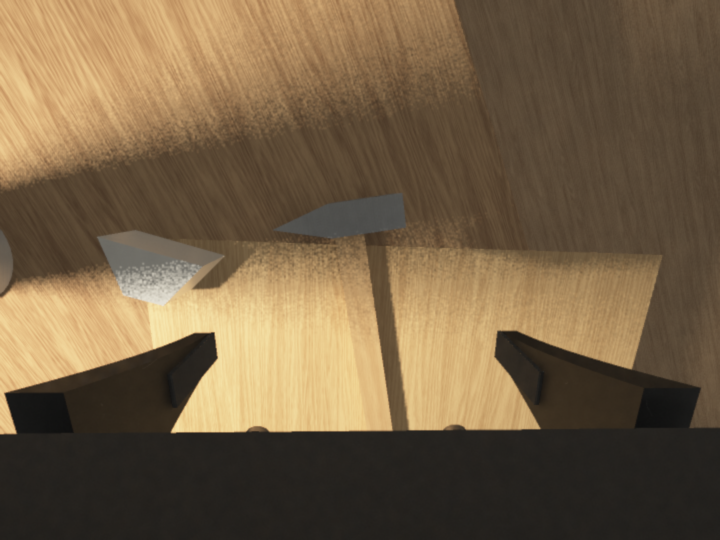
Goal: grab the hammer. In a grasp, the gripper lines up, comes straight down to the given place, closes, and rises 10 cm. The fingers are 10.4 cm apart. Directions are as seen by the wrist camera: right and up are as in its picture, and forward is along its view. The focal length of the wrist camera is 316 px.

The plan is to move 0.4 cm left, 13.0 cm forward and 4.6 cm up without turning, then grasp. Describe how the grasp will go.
It's held firmly, and lifts cleanly.
